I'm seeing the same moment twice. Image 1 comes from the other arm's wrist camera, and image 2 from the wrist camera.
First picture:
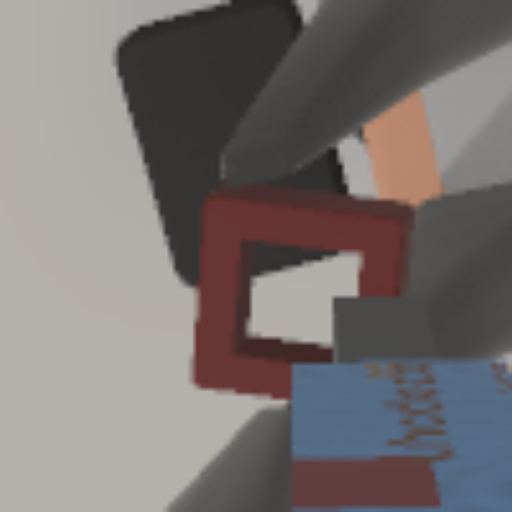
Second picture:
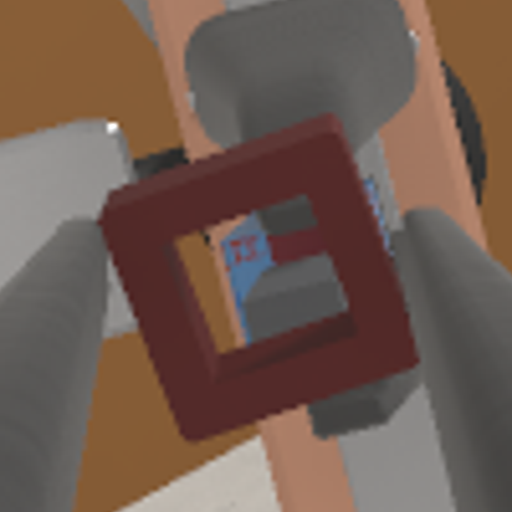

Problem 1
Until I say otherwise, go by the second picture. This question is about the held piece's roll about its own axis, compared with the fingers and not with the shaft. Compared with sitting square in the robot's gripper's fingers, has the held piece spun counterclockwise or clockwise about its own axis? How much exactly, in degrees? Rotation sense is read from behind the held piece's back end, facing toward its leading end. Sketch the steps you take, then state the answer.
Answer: Across its leading end, its midline runs from (147, 304) to (379, 223)
Square in the fingers, that would run from (139, 266) to (386, 261)
So it's rolled about 19° counterclockwise
So: counterclockwise, 19 degrees

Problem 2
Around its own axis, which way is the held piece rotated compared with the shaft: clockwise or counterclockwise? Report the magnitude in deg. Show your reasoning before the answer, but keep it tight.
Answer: Across its leading end, its midline runs from (147, 304) to (379, 223)
Matched to the shaft, that would run from (143, 293) to (382, 234)
So it's rolled about 6° counterclockwise
So: counterclockwise, 6 degrees

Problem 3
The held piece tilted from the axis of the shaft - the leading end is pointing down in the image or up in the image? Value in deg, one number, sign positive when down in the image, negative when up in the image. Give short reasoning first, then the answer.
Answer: Leading end at (262, 263)
10 mm back along its center line: (258, 305)
If it were straight, that would be at (254, 275)
The difference has a component of 30.2 px down in the image
At about 15.33 px/mm, that's 30.2 / 15.33 = 2.0 mm
Its back end leans asin(2.0 / 10) = 12° that way, so its leading end points up in the image
So: -12

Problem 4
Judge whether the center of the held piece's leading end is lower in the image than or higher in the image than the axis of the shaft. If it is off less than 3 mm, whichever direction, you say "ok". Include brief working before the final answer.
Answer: Leading end at (262, 263), shaft at (300, 337)
Gap along the axis ≈ 9.4 mm
Pushed straight on, it lands at (269, 254)
Its miss has a component of 83.6 px up in the image
Scale that way ≈ 13.42 px/mm
Offset = 83.6 / 13.42 = 6.2 mm
So: higher

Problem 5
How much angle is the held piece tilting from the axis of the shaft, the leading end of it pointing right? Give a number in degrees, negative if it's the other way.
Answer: -2

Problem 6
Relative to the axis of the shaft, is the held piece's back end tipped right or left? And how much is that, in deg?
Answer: right, 2 degrees
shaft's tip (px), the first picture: (378, 340)
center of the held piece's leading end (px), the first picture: (295, 305)
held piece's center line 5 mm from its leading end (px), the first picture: (307, 290)
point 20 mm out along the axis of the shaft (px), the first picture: (368, 283)
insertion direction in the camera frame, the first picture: [0.06, 0.24, -0.97]
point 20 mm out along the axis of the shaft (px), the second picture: (288, 373)
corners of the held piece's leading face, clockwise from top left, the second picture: (103, 192), (336, 108), (420, 335), (191, 414)
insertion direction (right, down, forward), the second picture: [0.06, 0.00, 1.00]
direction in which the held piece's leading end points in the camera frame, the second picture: [0.03, -0.19, 0.98]
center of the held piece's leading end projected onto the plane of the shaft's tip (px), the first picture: (296, 333)
